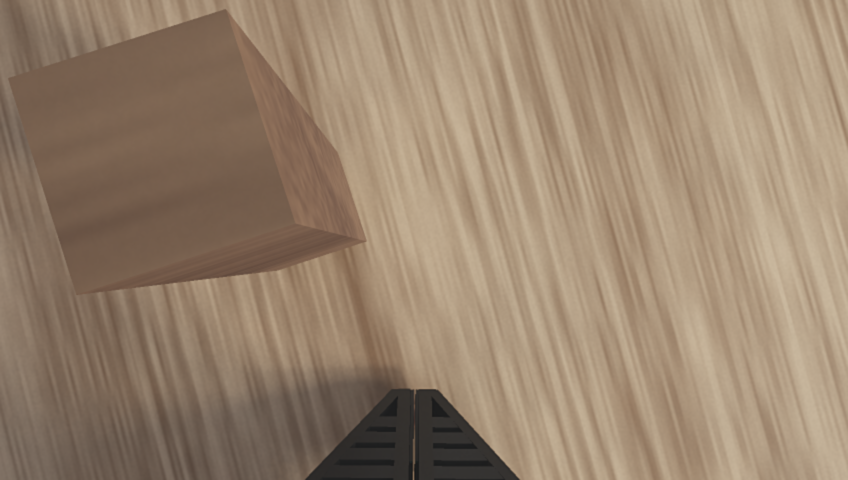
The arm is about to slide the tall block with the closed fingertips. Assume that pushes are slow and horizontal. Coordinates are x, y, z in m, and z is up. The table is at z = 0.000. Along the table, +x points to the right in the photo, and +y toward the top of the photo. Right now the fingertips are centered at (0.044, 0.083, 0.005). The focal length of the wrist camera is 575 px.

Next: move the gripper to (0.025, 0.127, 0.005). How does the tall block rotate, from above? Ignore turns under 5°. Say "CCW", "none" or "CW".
CCW
